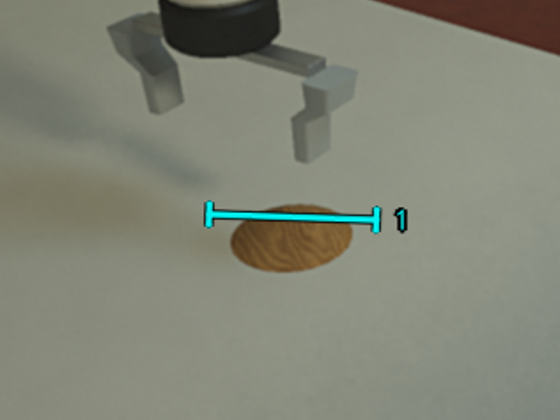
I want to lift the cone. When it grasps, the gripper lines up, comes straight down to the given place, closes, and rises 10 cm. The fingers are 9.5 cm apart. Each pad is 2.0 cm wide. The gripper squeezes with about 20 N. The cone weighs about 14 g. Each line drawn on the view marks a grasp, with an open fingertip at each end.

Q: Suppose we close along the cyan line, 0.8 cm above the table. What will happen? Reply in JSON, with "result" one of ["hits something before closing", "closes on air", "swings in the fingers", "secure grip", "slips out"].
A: {"result": "slips out"}
